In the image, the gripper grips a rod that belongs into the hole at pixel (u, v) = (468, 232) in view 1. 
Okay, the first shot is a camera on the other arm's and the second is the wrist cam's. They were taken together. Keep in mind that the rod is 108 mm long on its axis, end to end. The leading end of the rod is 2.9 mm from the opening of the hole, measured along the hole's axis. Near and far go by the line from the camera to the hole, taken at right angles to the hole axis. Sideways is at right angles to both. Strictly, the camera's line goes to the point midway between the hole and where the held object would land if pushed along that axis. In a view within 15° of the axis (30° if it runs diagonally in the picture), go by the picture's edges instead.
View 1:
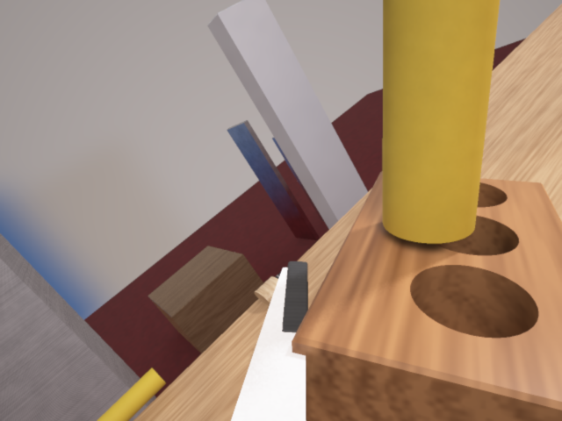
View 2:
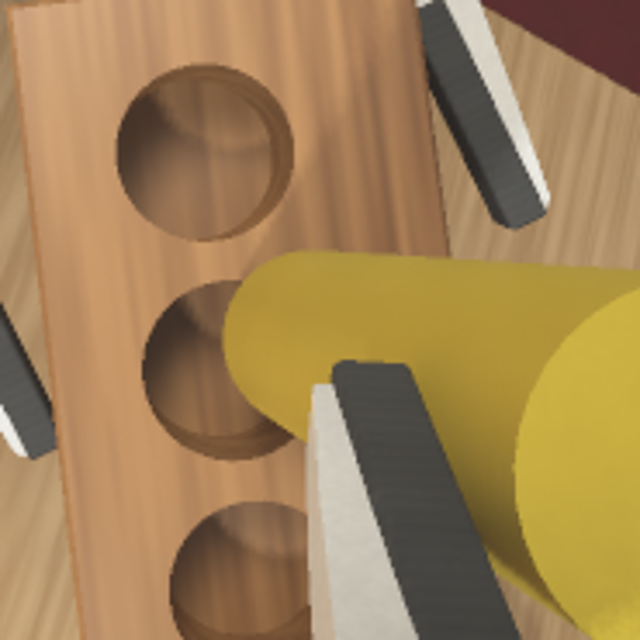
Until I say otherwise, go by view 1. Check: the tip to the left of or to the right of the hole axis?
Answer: Left
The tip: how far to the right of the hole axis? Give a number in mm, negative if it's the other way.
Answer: -10.0
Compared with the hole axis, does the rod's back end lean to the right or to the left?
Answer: Left
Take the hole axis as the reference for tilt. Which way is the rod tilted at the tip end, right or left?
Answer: Right
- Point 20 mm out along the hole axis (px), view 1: (481, 157)
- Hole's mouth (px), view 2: (232, 370)
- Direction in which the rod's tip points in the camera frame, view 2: [0.00, 0.06, 1.00]
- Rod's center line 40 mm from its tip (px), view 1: (435, 56)
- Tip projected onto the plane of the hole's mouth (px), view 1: (425, 232)
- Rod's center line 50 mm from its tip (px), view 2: (422, 377)
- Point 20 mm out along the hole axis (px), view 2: (249, 387)
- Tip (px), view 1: (427, 222)
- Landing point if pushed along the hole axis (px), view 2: (308, 337)
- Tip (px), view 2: (311, 339)
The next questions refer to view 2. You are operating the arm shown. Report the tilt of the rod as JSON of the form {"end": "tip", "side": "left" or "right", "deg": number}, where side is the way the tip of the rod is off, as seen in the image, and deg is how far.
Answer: {"end": "tip", "side": "left", "deg": 3}
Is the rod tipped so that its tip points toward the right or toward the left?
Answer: Its tip points toward the left.
